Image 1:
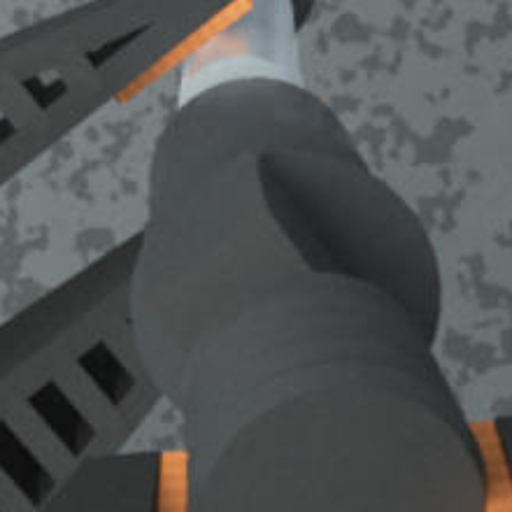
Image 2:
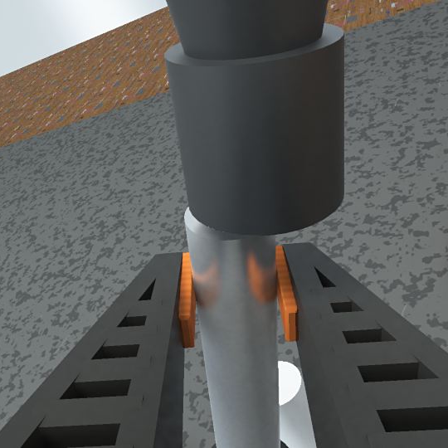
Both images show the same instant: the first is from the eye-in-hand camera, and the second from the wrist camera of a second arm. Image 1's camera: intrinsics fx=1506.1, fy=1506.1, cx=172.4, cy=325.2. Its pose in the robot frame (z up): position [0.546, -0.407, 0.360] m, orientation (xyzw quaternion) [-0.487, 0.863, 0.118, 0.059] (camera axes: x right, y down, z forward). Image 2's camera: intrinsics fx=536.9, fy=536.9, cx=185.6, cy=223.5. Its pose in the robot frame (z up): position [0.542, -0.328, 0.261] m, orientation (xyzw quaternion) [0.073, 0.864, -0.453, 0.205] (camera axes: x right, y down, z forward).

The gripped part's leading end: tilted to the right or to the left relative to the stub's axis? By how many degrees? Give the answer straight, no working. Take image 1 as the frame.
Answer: Left, 3°

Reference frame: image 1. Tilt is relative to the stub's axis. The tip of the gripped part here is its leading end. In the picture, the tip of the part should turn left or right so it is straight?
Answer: right

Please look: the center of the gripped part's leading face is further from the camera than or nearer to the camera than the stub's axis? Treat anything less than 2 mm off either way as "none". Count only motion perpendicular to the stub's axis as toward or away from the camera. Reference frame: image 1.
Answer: Further

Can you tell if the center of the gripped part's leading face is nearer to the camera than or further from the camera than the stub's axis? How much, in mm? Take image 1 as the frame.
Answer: Further, 5 mm

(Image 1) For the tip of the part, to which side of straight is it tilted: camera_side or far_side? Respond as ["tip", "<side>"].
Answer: ["tip", "far_side"]
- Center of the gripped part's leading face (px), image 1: [253, 180]
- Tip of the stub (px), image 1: [241, 119]
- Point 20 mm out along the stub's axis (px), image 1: [241, 192]
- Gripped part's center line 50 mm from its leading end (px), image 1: [307, 387]
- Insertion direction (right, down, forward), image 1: [0.04, -0.41, 0.91]
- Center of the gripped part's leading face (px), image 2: [264, 197]
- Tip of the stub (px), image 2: [229, 213]
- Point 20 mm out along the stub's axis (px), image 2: [216, 59]
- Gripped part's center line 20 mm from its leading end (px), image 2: [250, 26]
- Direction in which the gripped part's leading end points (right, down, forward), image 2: [0.15, 0.86, 0.49]
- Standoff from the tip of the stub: 3 mm
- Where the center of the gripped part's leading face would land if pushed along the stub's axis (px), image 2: [265, 218]
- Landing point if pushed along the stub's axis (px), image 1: [253, 169]

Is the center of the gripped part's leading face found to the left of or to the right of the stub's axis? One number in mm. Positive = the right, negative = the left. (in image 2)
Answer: 5

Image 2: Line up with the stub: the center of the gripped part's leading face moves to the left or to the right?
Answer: Left
